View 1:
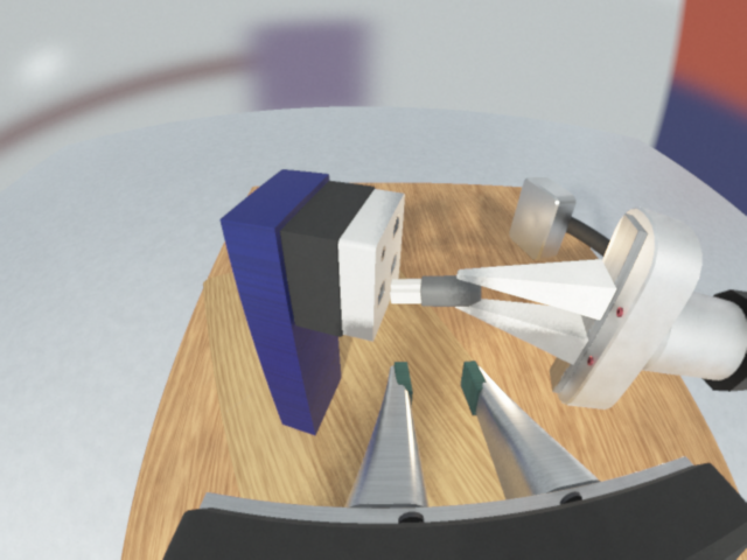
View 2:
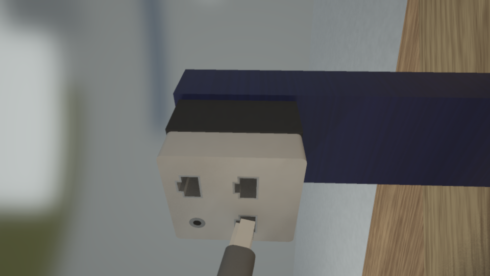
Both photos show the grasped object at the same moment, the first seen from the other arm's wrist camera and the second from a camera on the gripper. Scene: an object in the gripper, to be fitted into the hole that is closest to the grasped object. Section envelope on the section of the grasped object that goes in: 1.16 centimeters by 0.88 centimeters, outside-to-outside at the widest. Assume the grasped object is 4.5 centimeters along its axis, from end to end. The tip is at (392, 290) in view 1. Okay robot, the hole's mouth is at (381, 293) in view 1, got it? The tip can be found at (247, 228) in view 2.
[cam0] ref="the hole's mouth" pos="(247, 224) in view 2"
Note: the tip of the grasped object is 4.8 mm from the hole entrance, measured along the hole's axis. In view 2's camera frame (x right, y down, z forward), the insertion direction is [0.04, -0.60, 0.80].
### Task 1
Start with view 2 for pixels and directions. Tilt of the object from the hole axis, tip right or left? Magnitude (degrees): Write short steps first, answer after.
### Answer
Tip at (247, 228)
20 mm back along its center line: (237, 267)
If it were straight, that would be at (246, 271)
The difference has a component of 8.8 px left
At about 2.48 px/mm, that's 8.8 / 2.48 = 3.5 mm
Its rear end leans asin(3.5 / 20) = 10° that way, so its tip points right
Answer: 10 deg right
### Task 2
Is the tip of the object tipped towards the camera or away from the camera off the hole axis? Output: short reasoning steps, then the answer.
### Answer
If it were straight, the object would be seen about 55° from end-on
It's seen about 50° from end-on
Its rear end leans 55 - 50 = 5° towards the camera, so its tip points away from the camera
Answer: Away
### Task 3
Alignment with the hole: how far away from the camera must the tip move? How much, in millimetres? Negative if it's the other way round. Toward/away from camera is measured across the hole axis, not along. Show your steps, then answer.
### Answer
View 2: tip at (247, 228), hole at (247, 224)
View 1: tip at (392, 290), hole at (381, 293)
Let g be the gap along the axis, d the offset away from view 2's camera, and s the offset to the right in view 2
s ≈ -0.2 mm
In view 2 it looks 1.8 mm out along the axis: 0.81 g + 0.58 d = 1.8
In view 1 it looks 5.2 mm out along the axis: 0.98 g - 0.14 d + 0.12 s = 5.2
Solving: g = 4.8 mm, d = -3.6 mm
Answer: +3.6
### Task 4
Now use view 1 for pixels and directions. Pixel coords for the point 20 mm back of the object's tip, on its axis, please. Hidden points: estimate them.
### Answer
(431, 291)
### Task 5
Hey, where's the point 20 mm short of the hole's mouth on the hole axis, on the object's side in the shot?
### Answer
(420, 302)
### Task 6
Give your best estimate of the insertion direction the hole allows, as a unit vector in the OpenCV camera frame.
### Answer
[-0.96, -0.20, 0.21]
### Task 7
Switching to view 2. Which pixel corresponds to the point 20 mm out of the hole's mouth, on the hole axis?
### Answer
(246, 264)
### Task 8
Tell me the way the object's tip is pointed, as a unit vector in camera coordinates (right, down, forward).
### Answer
[0.21, -0.51, 0.84]
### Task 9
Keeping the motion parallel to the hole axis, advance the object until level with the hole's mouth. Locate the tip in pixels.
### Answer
(247, 219)
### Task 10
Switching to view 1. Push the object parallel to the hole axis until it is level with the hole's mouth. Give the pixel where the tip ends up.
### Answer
(383, 289)
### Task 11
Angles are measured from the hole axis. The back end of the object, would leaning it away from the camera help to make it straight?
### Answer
Yes
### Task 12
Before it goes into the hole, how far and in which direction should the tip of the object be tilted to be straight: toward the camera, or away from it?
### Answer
2° toward the camera
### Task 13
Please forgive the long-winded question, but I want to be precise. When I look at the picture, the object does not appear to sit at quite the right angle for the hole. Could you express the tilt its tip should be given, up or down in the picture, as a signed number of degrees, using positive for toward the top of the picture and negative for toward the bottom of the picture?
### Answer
+11°
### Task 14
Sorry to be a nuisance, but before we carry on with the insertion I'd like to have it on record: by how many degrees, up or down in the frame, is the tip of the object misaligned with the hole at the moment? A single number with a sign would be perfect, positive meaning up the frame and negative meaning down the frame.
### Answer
-11°
